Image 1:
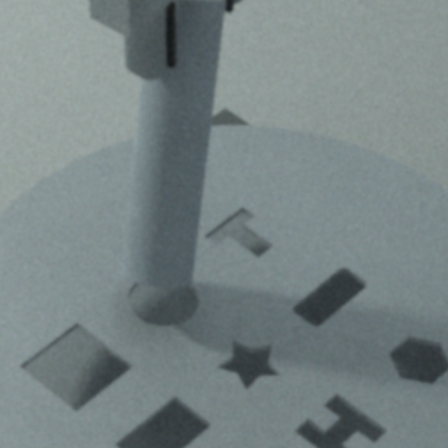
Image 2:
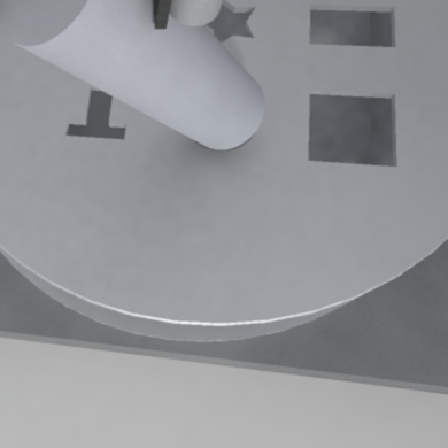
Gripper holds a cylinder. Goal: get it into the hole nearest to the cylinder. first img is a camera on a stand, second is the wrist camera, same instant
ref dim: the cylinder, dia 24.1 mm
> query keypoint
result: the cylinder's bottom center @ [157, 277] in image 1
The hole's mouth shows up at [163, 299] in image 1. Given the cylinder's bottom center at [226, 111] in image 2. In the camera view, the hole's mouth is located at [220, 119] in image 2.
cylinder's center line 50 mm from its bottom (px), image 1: [173, 129]
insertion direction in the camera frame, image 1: [-0.05, 0.56, 0.83]
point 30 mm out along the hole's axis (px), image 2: [238, 57]
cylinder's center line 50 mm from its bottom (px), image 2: [156, 58]
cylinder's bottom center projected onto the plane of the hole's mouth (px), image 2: [221, 127]
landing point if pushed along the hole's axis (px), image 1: [156, 294]
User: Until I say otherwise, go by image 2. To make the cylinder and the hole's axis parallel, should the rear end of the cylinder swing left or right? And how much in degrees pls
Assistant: right, 22 degrees
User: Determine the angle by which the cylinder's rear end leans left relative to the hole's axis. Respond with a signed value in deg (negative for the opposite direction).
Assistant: +22
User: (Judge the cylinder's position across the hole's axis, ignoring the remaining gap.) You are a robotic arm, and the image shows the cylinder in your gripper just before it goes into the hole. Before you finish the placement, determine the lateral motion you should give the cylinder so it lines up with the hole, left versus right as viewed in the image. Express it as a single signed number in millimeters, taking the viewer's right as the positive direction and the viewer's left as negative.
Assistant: -0.9 mm
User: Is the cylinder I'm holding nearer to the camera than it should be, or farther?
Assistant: It's nearer than it should be.
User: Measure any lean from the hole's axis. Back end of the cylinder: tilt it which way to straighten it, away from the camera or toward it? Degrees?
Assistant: Away from the camera, 24°
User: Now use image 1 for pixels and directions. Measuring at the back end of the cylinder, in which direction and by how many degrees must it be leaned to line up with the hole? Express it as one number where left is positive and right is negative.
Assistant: +4°
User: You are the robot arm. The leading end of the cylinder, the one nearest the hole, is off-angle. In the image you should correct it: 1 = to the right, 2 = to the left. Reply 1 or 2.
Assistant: 1
